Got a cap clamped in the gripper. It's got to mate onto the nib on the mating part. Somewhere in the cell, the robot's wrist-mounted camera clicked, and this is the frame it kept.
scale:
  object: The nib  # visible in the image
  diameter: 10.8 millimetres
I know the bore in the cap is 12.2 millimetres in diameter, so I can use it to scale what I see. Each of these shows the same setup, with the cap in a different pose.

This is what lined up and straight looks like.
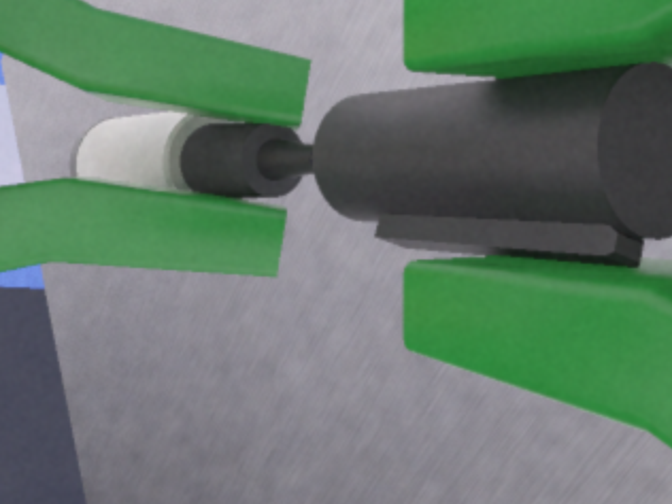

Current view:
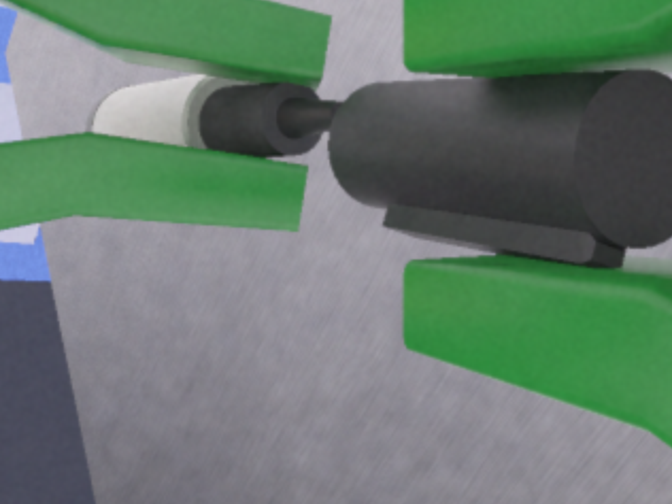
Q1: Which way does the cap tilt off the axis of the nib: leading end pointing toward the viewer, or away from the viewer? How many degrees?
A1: 6.1° away
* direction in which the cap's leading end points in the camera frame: [-0.50, 0.00, 0.87]

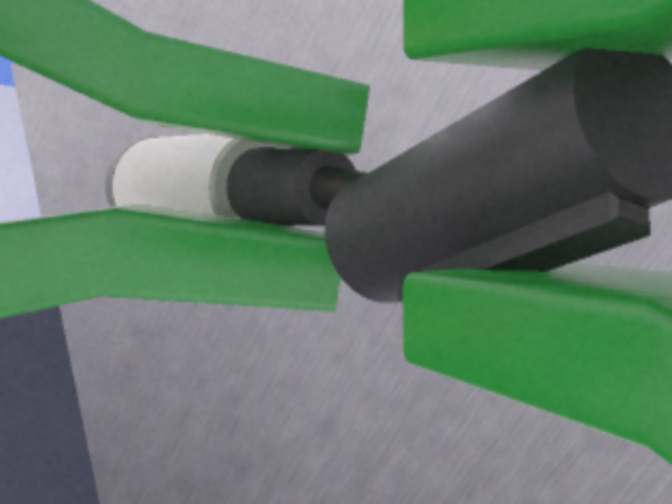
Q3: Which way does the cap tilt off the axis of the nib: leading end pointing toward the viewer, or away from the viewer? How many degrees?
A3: 4.4° away
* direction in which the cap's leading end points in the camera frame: [-0.51, 0.35, 0.79]

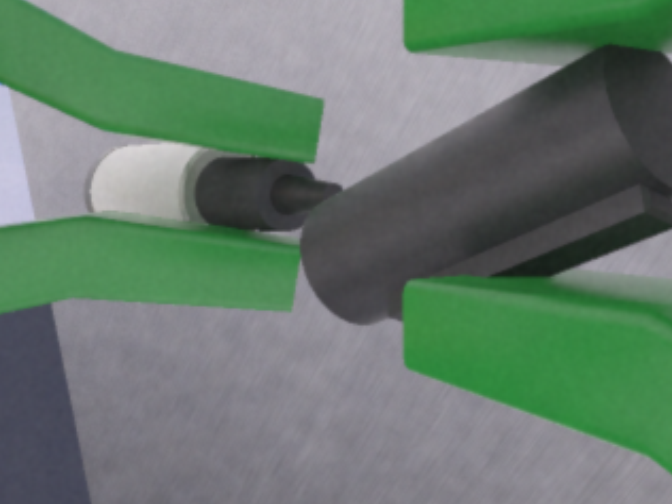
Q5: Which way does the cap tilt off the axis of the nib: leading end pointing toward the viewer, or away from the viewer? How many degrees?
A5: 5.7° toward
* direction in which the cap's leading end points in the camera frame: [-0.64, 0.40, 0.65]

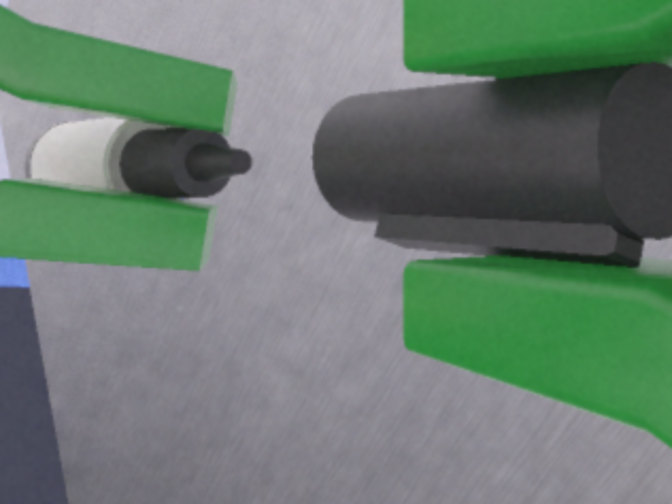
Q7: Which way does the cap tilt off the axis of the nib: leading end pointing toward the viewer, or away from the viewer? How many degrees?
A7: 0.0°
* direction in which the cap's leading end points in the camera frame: [-0.58, 0.05, 0.81]

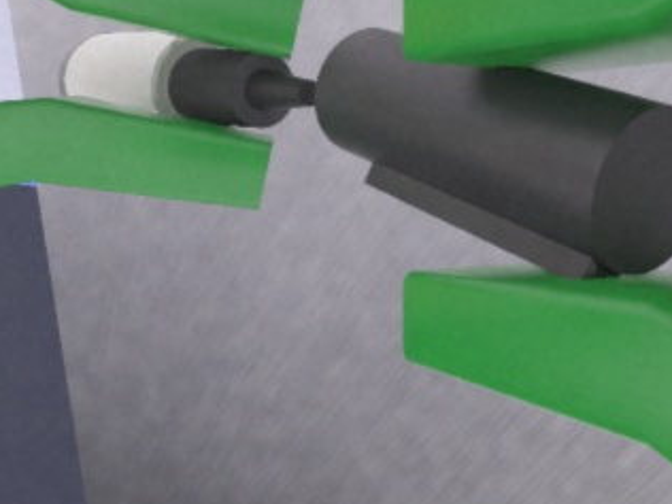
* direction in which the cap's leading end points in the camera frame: [-0.57, -0.22, 0.79]

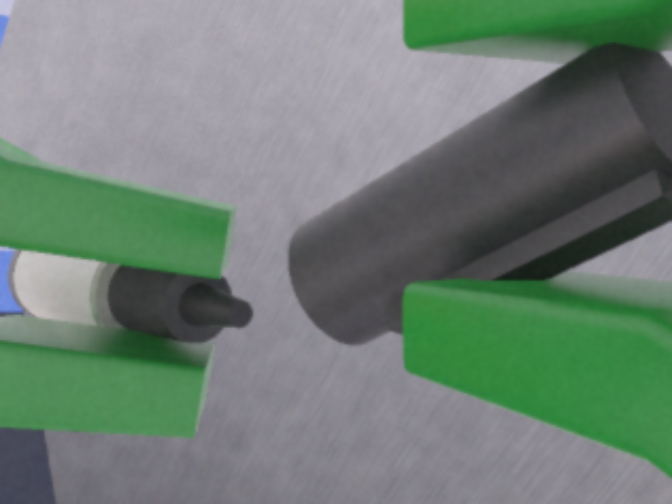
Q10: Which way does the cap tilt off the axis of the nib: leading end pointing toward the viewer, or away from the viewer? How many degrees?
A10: 9.1° toward
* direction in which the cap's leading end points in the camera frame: [-0.70, 0.46, 0.54]

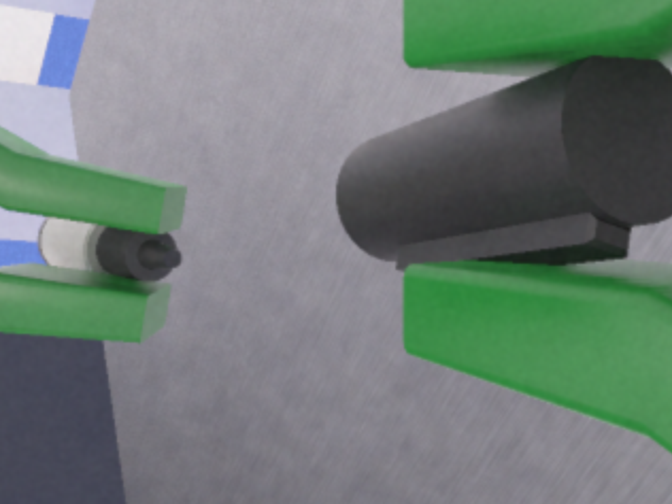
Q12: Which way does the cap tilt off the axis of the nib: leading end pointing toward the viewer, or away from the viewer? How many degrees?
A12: 4.2° away
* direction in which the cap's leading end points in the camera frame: [-0.45, 0.20, 0.87]
